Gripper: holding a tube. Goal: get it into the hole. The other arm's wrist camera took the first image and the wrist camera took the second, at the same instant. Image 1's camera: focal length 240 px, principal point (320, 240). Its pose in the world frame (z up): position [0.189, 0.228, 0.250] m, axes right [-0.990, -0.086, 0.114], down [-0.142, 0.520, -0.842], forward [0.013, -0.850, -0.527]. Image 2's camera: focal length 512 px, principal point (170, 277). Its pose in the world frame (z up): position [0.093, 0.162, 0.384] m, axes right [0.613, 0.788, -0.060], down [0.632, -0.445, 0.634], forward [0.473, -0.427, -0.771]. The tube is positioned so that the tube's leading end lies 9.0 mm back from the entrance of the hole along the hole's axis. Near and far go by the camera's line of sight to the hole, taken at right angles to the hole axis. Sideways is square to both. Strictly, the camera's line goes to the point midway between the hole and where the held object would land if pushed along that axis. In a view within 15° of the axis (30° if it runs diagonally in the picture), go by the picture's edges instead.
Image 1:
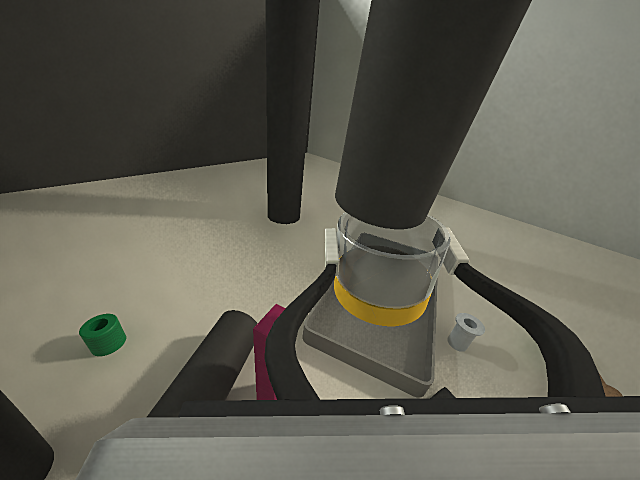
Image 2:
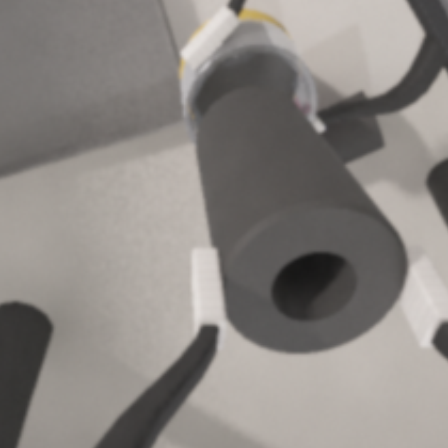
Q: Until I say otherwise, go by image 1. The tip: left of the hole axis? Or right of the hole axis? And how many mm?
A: left, 6.8 mm
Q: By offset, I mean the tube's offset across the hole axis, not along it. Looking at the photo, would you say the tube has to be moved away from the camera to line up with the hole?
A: No
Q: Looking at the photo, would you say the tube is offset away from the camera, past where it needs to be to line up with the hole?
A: Yes
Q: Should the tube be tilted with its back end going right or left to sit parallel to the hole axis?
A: left
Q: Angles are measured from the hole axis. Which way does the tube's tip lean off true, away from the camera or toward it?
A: Away
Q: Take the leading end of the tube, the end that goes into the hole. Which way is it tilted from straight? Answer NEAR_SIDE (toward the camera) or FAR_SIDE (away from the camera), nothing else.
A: FAR_SIDE
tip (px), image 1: (379, 201)
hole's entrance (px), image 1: (391, 225)
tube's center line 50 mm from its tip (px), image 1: (426, 60)
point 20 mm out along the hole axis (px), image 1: (400, 181)
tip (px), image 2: (251, 144)
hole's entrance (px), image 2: (250, 112)
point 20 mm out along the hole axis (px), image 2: (258, 139)
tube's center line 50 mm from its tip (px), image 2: (278, 207)
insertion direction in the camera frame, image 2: [-0.02, -0.68, 0.73]
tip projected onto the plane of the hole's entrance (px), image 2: (248, 132)
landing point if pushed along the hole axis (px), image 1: (377, 219)
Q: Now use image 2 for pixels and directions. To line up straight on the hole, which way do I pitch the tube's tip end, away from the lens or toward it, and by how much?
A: Toward the lens, 8.4°
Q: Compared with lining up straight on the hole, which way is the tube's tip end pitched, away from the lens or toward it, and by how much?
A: Away from the lens, 8.4°
